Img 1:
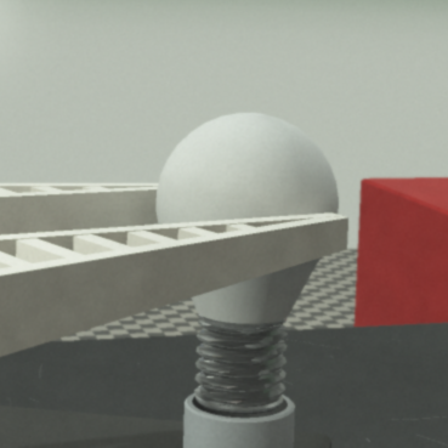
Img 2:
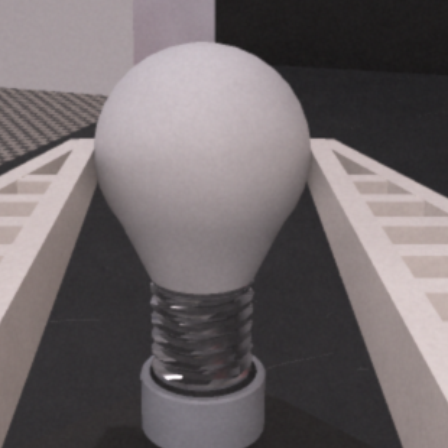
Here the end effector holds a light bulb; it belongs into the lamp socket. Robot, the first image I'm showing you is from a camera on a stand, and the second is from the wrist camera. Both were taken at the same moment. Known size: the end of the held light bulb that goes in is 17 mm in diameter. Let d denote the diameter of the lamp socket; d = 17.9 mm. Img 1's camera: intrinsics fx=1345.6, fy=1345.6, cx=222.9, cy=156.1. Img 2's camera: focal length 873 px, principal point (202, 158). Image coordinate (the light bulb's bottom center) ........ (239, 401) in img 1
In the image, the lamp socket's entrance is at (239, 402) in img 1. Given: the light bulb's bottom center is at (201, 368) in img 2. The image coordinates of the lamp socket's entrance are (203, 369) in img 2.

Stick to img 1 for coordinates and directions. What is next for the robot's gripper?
It's lined up and straight, so slide it straight in.
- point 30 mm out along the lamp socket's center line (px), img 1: (245, 244)
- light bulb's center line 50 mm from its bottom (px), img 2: (202, 69)
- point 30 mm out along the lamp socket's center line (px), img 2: (203, 197)
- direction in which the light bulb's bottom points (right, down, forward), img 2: [0.00, 0.97, 0.26]
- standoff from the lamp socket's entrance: 0.2 mm
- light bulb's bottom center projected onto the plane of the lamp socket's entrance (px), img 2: (201, 369)
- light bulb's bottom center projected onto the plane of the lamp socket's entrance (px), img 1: (239, 402)
